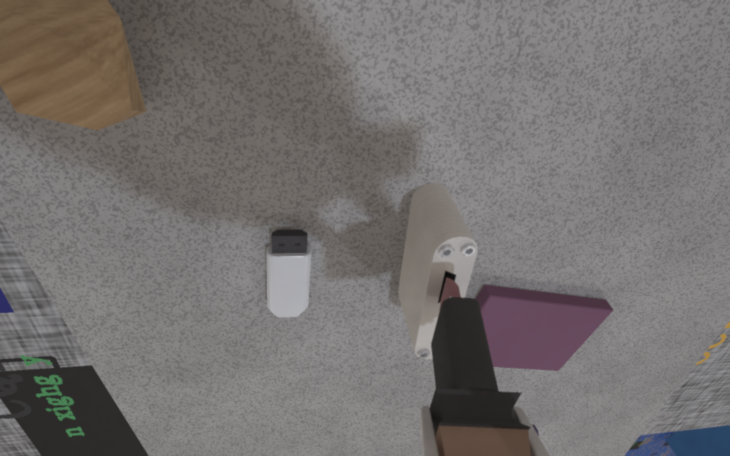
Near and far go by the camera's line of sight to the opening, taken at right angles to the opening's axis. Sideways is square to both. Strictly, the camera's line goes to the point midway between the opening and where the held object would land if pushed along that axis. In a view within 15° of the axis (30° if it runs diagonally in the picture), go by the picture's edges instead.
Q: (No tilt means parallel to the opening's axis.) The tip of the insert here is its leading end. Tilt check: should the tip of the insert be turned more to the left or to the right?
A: left
